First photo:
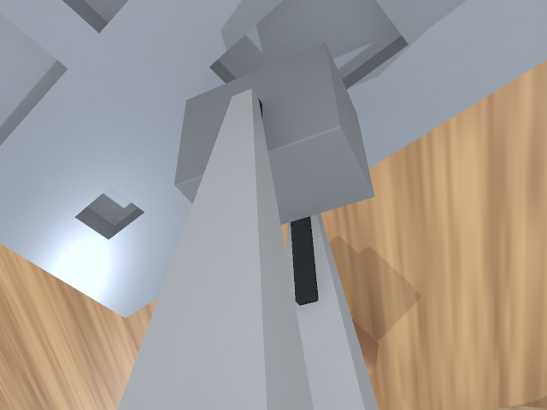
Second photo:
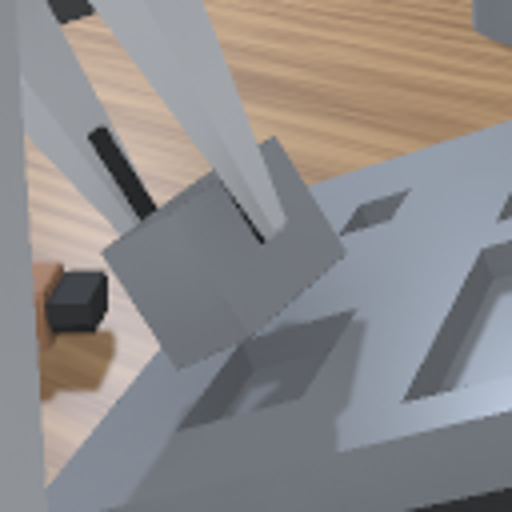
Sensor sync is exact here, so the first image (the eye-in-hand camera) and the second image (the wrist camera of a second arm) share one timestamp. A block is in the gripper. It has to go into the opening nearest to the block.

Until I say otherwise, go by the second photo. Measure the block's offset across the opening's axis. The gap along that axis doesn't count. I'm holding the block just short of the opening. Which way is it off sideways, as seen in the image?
Right.
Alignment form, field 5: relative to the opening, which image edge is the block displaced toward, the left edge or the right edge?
Right edge
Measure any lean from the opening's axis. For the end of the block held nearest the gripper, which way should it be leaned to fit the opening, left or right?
right
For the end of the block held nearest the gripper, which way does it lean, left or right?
left
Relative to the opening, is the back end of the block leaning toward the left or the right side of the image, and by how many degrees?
Toward the left side, 8 degrees
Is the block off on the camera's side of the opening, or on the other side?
the other side
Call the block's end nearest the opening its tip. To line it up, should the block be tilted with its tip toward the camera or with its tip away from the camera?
Tilt it 8° with its tip away from the camera.
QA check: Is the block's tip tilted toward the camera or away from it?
The tip is tilted 8° toward the camera.
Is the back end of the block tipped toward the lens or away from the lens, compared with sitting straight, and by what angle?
Away from the lens, 8°
